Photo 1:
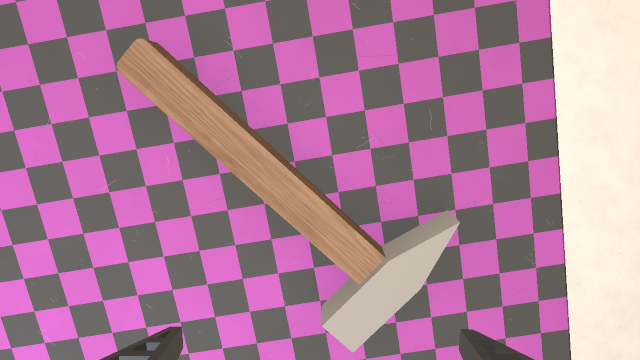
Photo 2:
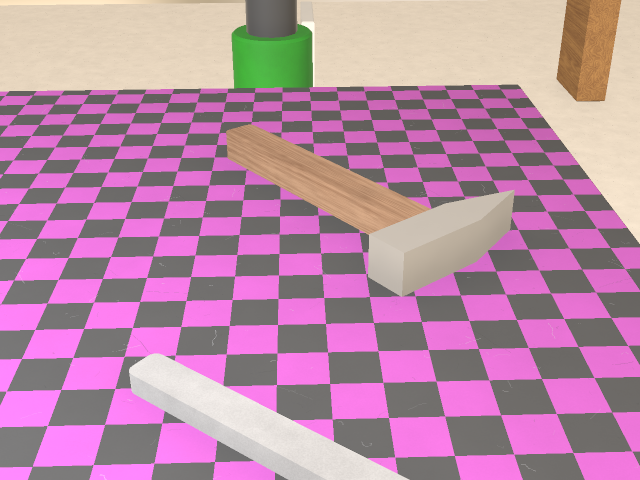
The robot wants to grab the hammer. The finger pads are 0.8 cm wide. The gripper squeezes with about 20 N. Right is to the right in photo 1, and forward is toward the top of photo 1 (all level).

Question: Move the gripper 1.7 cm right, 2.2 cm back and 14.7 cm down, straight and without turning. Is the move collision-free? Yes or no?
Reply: No

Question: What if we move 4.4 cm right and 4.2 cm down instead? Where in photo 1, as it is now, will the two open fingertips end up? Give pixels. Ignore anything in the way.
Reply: (307, 286) and (528, 288)

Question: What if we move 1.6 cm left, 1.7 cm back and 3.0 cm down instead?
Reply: (168, 334) and (398, 336)

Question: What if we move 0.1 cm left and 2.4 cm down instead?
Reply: (197, 305) and (438, 307)

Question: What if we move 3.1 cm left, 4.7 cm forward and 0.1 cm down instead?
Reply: (86, 211) and (378, 213)
